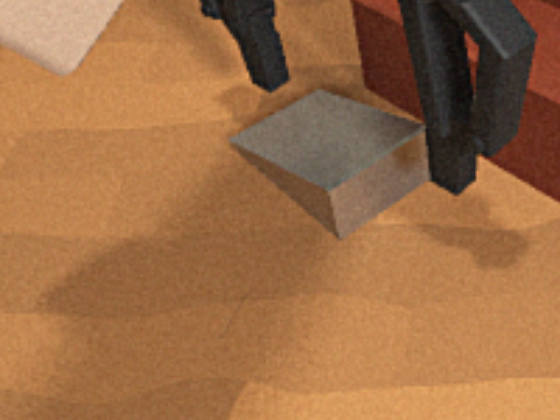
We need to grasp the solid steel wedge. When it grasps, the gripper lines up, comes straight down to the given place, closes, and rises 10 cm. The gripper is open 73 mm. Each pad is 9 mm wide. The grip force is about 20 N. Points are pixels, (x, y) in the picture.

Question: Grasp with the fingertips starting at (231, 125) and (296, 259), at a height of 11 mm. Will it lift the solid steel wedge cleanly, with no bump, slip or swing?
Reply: No.
